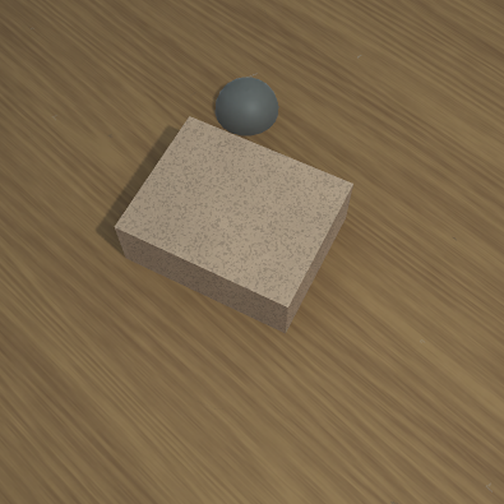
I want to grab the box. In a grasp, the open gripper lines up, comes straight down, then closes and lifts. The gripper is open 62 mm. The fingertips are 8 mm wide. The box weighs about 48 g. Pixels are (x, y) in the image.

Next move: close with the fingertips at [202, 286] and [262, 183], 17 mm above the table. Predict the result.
A finger hits the box on the way in.
